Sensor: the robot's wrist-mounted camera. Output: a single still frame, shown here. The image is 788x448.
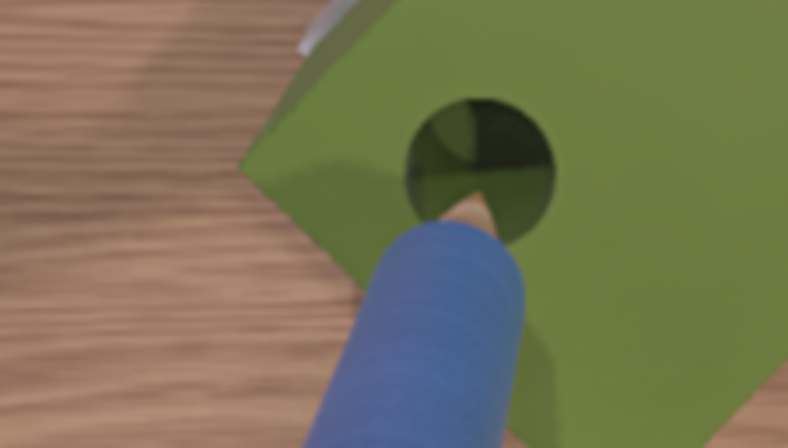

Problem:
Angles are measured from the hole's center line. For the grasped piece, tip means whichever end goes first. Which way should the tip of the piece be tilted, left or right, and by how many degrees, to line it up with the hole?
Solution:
Left, 2 degrees
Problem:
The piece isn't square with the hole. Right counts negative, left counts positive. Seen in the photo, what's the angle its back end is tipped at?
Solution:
2°
